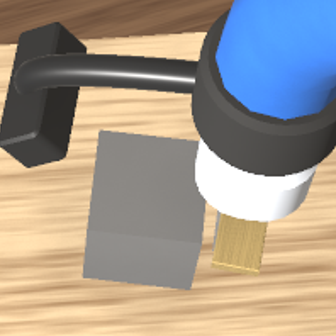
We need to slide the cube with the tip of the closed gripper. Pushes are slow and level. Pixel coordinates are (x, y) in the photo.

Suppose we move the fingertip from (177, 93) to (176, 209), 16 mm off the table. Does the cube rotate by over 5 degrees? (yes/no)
yes
